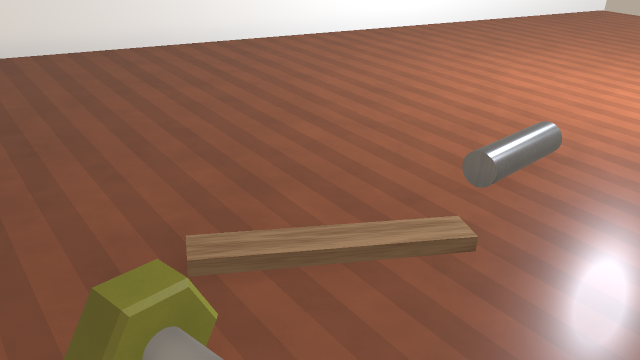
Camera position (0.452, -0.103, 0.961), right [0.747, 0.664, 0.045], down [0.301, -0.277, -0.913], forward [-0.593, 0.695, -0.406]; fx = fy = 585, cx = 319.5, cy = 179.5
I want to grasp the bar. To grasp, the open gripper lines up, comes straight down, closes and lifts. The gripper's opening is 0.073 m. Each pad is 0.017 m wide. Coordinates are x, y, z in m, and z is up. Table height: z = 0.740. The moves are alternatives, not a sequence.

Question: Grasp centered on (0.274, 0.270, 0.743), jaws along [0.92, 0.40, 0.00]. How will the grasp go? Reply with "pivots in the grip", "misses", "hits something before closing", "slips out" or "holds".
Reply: slips out

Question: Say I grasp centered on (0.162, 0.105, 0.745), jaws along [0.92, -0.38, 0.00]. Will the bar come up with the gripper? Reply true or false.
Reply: true

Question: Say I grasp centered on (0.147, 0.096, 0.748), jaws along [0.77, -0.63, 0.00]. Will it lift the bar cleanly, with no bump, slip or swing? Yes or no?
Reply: No

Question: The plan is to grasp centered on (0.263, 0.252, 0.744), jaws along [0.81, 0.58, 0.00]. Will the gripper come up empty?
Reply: Yes.

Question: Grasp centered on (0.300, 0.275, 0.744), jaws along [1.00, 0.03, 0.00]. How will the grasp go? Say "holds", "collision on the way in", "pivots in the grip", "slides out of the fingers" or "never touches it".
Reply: collision on the way in

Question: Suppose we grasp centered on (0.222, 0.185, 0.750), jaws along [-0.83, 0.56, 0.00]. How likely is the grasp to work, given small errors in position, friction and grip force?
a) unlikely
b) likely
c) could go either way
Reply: b

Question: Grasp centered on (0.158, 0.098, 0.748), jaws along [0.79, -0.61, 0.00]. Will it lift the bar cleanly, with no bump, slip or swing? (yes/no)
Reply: yes

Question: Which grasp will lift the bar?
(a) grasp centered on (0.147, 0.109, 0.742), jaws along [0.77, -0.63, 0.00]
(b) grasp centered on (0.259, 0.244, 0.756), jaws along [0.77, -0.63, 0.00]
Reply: (a)
